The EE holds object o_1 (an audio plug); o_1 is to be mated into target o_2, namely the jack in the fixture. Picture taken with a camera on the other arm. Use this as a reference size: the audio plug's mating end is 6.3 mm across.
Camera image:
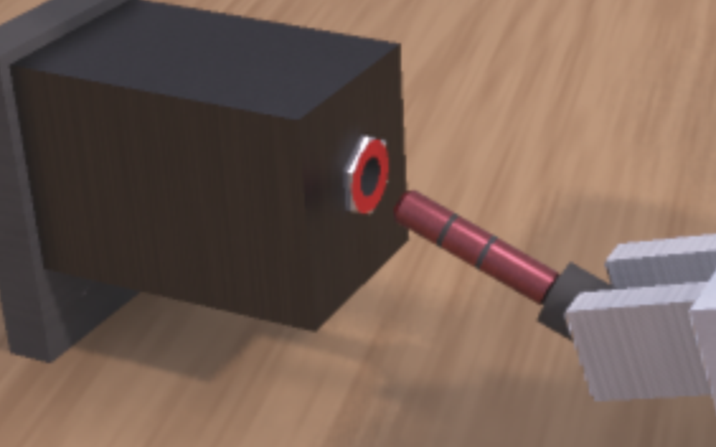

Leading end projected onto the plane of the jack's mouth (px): (366, 196)
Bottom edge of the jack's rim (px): (366, 196)
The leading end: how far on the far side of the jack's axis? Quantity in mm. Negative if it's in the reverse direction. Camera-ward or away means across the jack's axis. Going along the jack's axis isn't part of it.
-0.1
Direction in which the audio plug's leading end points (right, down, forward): [-0.87, -0.49, 0.10]
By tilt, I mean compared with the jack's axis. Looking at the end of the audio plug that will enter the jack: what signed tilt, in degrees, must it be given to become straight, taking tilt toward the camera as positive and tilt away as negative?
-12°
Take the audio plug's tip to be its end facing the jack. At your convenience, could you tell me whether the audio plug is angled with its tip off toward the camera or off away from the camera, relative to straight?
Toward
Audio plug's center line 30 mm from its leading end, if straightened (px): (565, 236)
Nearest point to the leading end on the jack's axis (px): (404, 183)
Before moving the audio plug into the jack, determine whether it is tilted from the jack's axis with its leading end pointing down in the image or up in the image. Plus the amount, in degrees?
Up, 18°
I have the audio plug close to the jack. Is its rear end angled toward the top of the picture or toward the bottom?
Bottom
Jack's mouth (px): (370, 176)
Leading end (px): (400, 203)
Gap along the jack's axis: 6.4 mm
